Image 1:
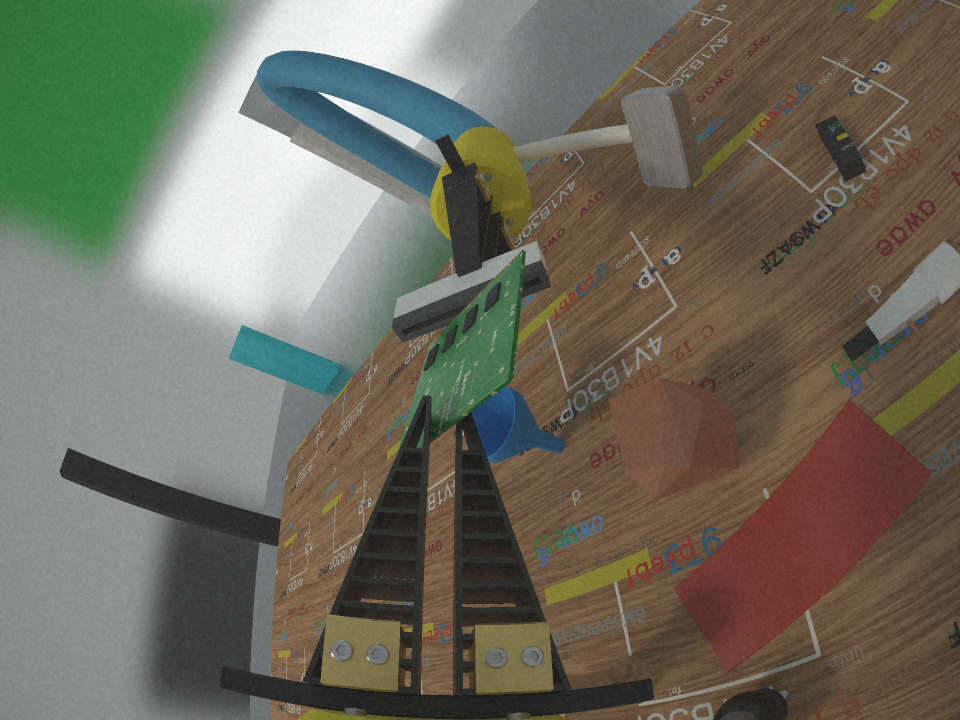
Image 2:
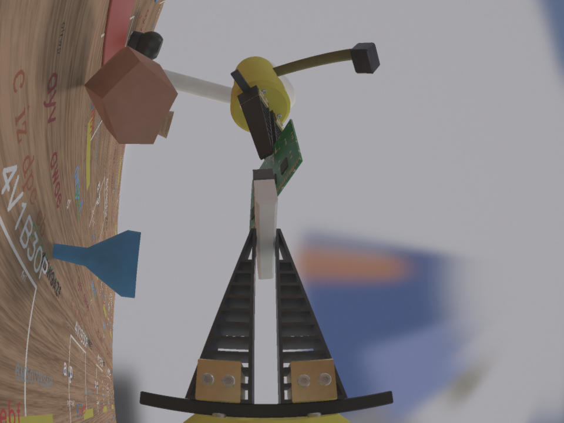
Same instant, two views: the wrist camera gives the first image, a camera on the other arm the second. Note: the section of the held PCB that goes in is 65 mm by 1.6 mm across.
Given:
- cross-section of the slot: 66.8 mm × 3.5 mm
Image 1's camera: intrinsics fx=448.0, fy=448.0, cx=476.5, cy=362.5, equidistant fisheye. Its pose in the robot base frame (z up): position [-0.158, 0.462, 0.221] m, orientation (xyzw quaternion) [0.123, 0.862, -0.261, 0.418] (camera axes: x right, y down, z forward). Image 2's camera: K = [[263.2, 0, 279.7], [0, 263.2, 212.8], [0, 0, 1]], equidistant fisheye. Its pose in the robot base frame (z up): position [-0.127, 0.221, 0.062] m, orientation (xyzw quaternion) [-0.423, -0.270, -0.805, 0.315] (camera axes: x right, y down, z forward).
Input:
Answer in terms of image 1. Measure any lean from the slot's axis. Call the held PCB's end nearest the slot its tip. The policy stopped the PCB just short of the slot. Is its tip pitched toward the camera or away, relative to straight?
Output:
Its tip is pitched away from the camera.

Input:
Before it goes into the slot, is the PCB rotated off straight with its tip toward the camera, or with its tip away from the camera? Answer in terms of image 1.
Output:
It's rotated with its tip away from the camera.

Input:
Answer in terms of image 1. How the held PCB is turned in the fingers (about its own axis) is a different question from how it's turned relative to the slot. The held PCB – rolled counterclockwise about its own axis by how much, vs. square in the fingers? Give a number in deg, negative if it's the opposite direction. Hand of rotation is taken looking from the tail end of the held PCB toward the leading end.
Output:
-32

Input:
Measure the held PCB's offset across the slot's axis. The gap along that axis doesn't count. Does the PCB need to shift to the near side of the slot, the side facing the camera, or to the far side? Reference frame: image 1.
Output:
far

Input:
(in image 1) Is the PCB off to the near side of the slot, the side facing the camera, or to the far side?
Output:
near

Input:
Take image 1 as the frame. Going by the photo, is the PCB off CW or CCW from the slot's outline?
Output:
It's off 28° CCW.

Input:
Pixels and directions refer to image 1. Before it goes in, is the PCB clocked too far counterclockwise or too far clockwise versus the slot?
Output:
counterclockwise
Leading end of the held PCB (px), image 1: [473, 301]
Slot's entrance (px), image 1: [468, 308]
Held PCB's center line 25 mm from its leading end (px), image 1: [463, 342]
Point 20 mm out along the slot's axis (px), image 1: [468, 339]
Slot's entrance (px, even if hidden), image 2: [262, 216]
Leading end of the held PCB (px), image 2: [273, 201]
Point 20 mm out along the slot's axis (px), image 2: [259, 194]
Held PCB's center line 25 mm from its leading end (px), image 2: [272, 179]
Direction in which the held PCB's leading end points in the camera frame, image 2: [0.05, 0.65, -0.75]
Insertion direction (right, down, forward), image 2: [0.14, 0.74, -0.66]
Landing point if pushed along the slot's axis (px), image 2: [274, 209]
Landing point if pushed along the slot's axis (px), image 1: [473, 291]
